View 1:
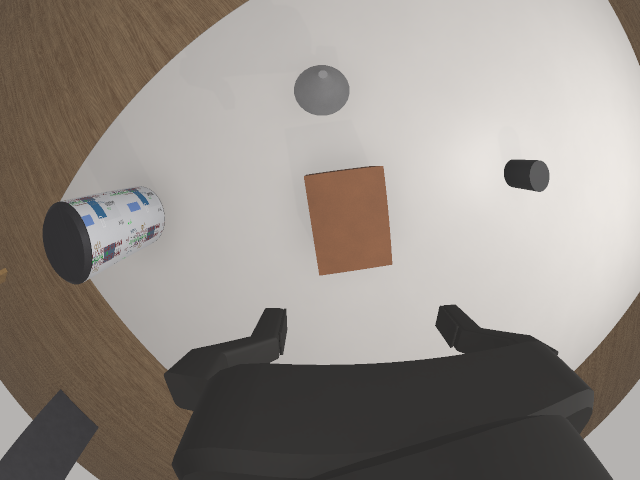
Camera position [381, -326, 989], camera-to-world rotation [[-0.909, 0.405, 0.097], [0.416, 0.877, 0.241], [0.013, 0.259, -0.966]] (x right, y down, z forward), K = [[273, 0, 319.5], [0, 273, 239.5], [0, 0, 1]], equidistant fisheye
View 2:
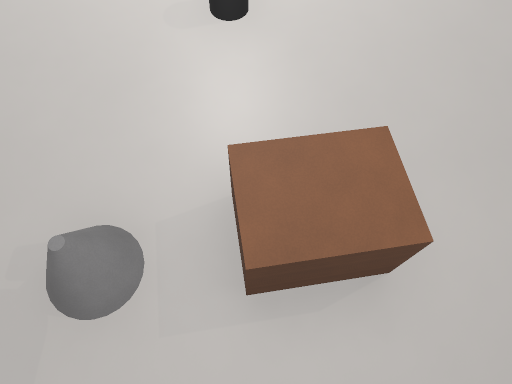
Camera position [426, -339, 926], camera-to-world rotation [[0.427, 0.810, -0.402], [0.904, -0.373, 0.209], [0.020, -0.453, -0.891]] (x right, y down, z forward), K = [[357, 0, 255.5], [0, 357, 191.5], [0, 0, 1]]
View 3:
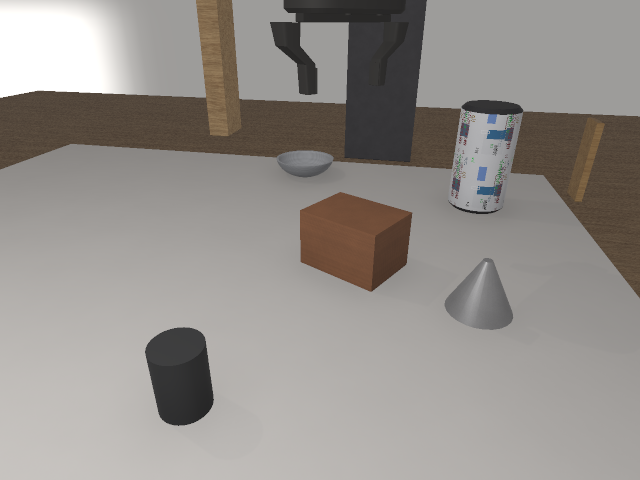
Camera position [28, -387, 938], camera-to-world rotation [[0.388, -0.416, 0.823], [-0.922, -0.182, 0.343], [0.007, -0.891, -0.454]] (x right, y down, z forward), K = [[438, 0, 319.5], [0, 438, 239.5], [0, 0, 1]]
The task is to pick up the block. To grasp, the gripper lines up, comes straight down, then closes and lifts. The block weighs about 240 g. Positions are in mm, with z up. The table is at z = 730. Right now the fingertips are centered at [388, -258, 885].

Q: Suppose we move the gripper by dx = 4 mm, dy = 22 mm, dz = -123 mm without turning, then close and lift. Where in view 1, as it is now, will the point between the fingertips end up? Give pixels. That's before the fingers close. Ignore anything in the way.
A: [347, 267]

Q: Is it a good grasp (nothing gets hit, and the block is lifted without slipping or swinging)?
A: No
